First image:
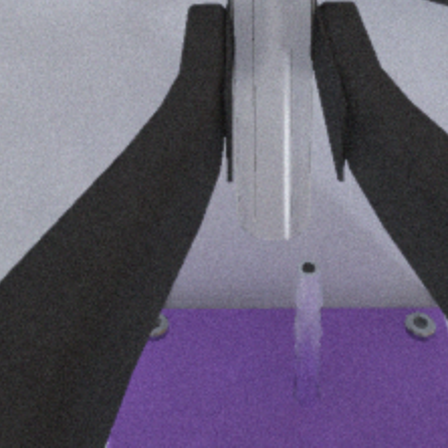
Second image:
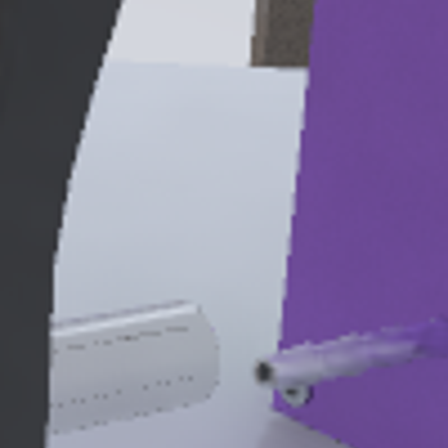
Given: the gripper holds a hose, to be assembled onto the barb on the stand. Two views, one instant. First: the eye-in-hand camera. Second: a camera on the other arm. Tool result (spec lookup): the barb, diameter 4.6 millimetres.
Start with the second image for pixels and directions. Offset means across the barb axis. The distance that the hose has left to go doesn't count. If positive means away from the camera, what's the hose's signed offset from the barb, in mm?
-8 mm
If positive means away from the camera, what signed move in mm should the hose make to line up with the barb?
+8 mm
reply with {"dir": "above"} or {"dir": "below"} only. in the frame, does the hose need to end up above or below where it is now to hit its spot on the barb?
{"dir": "below"}
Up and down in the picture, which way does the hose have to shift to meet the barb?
Down
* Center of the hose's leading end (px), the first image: (273, 215)
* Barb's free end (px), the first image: (308, 267)
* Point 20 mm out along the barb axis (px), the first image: (310, 161)
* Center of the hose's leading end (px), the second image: (188, 352)
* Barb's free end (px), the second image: (264, 373)
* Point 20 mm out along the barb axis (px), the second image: (115, 405)
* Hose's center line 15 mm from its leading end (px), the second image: (61, 376)
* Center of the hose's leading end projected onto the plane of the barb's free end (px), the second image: (308, 328)
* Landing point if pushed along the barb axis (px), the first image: (273, 302)
